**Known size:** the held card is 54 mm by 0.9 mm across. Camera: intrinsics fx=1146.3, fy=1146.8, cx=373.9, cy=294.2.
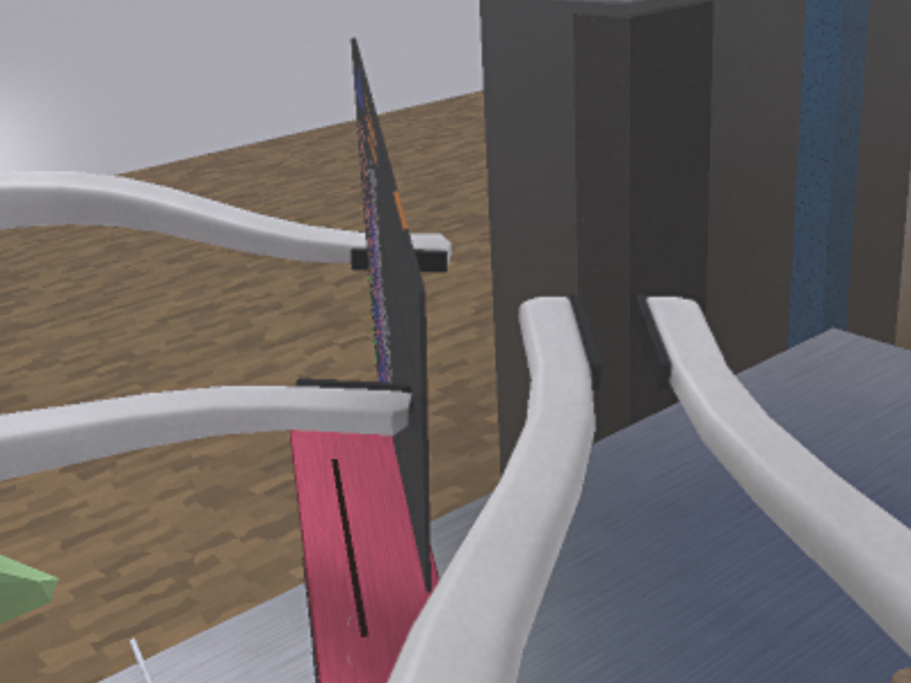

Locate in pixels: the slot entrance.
(348, 539)
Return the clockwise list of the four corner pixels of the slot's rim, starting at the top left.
(331, 461), (338, 460), (368, 633), (360, 634)
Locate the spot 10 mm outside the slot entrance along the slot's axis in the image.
(344, 500)
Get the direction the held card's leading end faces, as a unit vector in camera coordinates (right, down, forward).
[0.05, 0.65, 0.76]
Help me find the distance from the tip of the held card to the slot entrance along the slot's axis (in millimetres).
15.6 mm
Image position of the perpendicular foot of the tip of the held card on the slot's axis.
(342, 478)
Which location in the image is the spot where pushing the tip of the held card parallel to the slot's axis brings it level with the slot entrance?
(404, 529)
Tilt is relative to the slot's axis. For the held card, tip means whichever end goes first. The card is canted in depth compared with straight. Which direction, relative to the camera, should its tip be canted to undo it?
Toward the camera
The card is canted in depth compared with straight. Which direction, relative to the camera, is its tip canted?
Away from the camera
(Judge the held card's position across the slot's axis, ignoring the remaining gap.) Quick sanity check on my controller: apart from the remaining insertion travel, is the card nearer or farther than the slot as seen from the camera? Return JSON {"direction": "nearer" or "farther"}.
{"direction": "farther"}
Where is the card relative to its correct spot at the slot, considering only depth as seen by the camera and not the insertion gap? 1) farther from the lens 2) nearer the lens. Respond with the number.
1
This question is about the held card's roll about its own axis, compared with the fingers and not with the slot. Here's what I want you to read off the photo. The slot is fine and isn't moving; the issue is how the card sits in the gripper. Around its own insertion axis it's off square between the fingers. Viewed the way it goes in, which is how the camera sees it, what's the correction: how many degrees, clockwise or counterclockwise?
20 degrees clockwise
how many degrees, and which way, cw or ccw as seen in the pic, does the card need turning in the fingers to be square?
20° cw
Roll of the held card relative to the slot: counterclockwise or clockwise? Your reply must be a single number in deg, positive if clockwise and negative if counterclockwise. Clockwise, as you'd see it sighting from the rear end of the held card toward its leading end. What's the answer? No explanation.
-1
